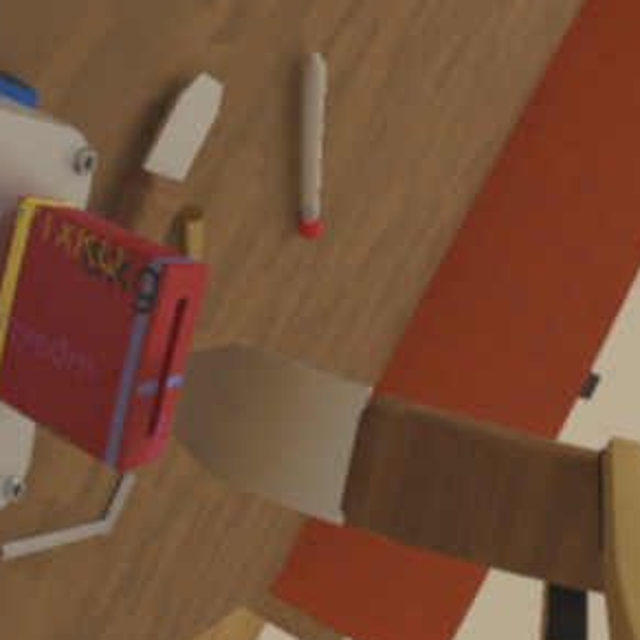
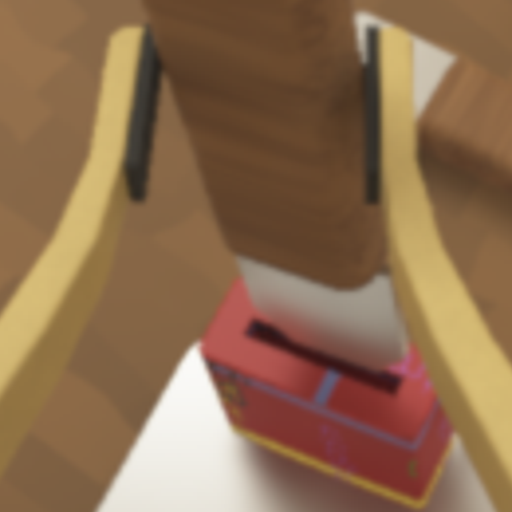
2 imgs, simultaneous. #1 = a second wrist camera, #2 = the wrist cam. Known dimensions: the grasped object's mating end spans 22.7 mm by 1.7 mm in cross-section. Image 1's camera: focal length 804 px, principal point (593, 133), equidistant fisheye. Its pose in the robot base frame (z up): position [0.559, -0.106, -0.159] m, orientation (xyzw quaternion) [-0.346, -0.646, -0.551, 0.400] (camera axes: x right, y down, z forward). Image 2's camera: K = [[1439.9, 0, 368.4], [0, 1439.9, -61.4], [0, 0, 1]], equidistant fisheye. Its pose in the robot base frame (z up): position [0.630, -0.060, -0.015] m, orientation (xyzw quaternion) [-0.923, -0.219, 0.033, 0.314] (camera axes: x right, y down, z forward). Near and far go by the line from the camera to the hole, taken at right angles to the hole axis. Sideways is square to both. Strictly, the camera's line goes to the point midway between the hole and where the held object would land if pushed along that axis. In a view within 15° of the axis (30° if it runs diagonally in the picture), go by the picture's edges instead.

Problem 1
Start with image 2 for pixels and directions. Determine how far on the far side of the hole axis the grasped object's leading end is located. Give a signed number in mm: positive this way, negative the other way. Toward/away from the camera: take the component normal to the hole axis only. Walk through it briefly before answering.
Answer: Image 2: tip at (336, 353), hole at (322, 356)
Image 1: tip at (179, 393), hole at (165, 369)
Let g be the gap along the axis, d the offset away from image 2's camera, and s the offset to the right in image 2
s ≈ 2.0 mm
In image 2 it looks -0.1 mm out along the axis: 0.41 g + 0.91 d - 0.01 s = -0.1
In image 1 it looks 3.5 mm out along the axis: 0.9 g + 0.24 d + 0.37 s = 3.5
Solving: g = 3.5 mm, d = -1.7 mm
=> -1.7

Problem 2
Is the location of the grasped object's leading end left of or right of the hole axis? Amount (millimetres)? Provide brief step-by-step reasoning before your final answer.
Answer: Tip at (336, 353), hole at (322, 356)
Gap along the axis ≈ 3.6 mm
Pushed straight in, it lands at (338, 363)
Its miss has a component of 14.0 px right
Scale that way ≈ 7.01 px/mm
Offset = 14.0 / 7.01 = 2.0 mm
=> 2.0 mm right

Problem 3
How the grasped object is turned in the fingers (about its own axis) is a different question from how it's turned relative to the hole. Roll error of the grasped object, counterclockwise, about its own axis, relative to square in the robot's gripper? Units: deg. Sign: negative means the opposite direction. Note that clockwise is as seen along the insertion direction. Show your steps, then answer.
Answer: Across its tip, its midline runs from (294, 338) to (380, 369)
Square in the fingers, that would run from (289, 355) to (384, 351)
So it's rolled about 24° clockwise
=> -24

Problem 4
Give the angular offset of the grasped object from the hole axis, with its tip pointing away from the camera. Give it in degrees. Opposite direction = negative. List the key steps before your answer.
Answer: If it were straight, the grasped object would be seen about 24° from end-on
It's seen about 28° from end-on
Its back end leans 28 - 24 = 4° farther from the camera, so its tip points closer to the camera
=> -4

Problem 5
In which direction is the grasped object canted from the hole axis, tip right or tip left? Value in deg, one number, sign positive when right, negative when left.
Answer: +1
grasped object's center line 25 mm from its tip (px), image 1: (323, 446)
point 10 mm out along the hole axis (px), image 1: (217, 394)
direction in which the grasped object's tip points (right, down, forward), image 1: [-0.97, -0.25, 0.01]
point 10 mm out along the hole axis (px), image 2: (315, 327)
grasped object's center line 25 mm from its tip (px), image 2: (313, 265)
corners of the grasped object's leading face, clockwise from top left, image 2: (295, 335), (381, 366), (378, 371), (292, 340)
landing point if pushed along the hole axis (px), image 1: (161, 384)
